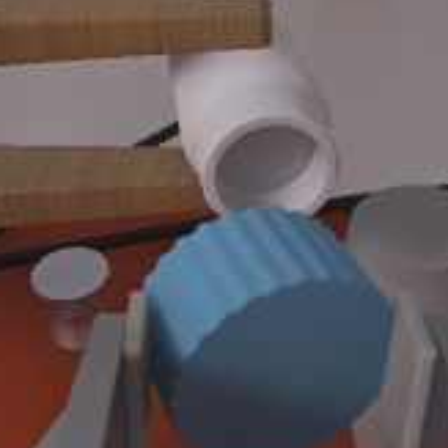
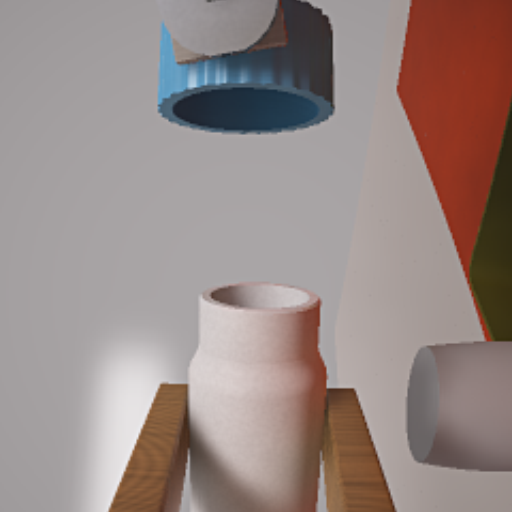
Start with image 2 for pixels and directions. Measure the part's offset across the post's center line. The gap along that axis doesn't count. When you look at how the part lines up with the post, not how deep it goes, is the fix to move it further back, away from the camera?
Yes
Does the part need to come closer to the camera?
No.
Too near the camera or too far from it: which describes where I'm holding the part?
Too near the camera.
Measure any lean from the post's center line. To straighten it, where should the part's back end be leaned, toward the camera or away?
It should be leaned toward the camera.
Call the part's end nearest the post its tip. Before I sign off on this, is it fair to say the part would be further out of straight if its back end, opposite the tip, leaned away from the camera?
Yes
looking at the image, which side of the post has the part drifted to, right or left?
left
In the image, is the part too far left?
Yes
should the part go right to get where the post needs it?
yes
